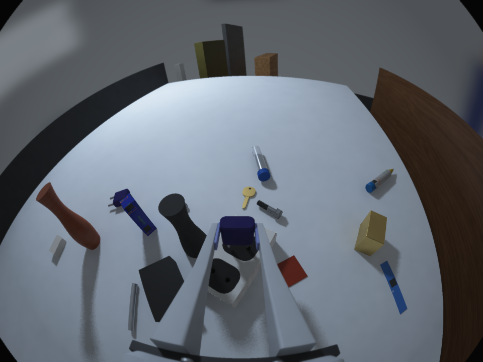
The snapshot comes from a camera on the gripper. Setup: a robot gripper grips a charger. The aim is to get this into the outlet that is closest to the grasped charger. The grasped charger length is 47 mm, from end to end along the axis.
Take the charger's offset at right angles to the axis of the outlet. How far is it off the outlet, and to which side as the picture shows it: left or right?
3.7 mm to the left
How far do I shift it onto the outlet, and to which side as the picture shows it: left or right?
3.7 mm to the right
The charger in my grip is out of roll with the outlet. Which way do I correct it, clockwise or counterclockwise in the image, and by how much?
Clockwise, by 31°.
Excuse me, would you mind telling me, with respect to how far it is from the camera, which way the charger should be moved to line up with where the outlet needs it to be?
Farther from the camera
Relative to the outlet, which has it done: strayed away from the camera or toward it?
toward
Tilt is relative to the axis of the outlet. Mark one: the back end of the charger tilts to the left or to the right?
right
